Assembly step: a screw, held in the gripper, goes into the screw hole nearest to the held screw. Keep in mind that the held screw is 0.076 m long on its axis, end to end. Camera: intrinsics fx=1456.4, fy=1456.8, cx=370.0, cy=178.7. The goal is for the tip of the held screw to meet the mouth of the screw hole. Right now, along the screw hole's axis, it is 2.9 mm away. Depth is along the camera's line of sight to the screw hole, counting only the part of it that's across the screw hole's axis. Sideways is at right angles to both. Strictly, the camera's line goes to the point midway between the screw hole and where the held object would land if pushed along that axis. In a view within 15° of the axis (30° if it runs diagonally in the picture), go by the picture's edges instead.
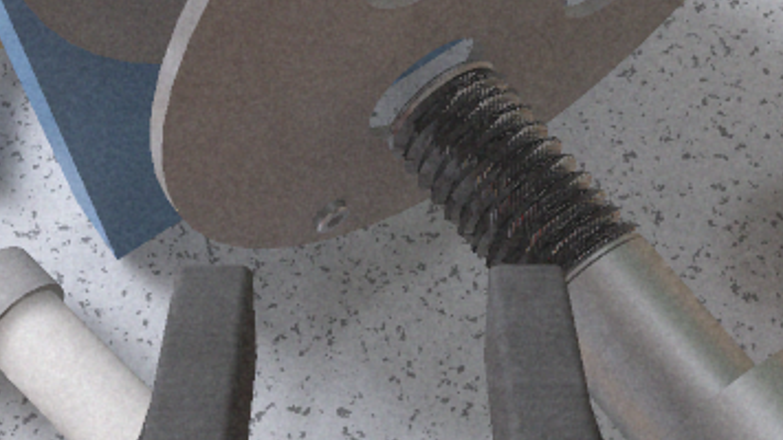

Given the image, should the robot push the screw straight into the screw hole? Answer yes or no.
Yes. It's lined up and straight, so guide it straight in.
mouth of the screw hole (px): (426, 89)
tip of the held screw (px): (438, 103)
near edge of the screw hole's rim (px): (408, 68)
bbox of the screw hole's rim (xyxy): [369, 38, 483, 139]
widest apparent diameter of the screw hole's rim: 143 px
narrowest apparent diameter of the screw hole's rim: 54 px
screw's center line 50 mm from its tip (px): (664, 371)
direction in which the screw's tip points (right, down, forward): [-0.58, -0.73, 0.36]
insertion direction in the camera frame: [-0.58, -0.73, 0.36]
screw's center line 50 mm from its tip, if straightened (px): (664, 371)
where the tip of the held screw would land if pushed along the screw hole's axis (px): (426, 89)
